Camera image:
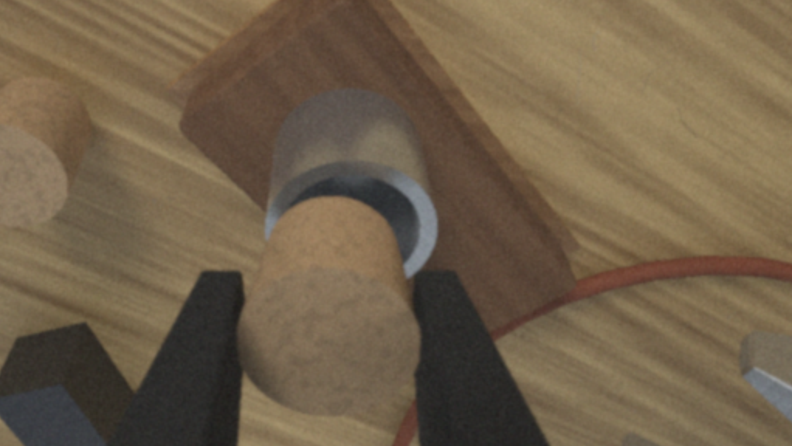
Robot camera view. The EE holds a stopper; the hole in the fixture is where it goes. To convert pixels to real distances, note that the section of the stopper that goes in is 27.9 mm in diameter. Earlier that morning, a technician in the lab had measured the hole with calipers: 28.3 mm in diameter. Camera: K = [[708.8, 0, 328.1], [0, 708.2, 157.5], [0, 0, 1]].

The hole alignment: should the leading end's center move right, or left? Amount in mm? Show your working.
Leading end at [332, 254], hole at [351, 232]
Gap along the axis ≈ 8.1 mm
Pushed straight in, it lands at [332, 228]
Its miss has a component of 19.0 px left
Scale that way ≈ 4.9 px/mm
Offset = 19.0 / 4.9 = 3.9 mm
Final answer: right, 3.9 mm

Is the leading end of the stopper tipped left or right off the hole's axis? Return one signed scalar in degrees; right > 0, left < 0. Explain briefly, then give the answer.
Leading end at [332, 254]
20 mm back along its center line: [329, 318]
If it were straight, that would be at [332, 331]
The difference has a component of 3.0 px left
At about 5.9 px/mm, that's 3.0 / 5.9 = 0.5 mm
Its tail end leans asin(0.5 / 20) = 1° that way, so its leading end points right
Final answer: 1

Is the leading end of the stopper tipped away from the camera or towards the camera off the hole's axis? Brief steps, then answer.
If it were straight, the stopper would be seen about 40° from end-on
It's seen about 32° from end-on
Its tail end leans 40 - 32 = 8° towards the camera, so its leading end points away from the camera
Final answer: away
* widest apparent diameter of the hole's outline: 138 px
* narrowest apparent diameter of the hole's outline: 108 px
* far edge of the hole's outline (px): [352, 284]
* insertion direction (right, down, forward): [0.00, -0.54, 0.84]
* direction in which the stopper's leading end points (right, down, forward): [0.03, -0.41, 0.91]
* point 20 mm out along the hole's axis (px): [354, 301]
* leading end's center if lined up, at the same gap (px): [352, 258]
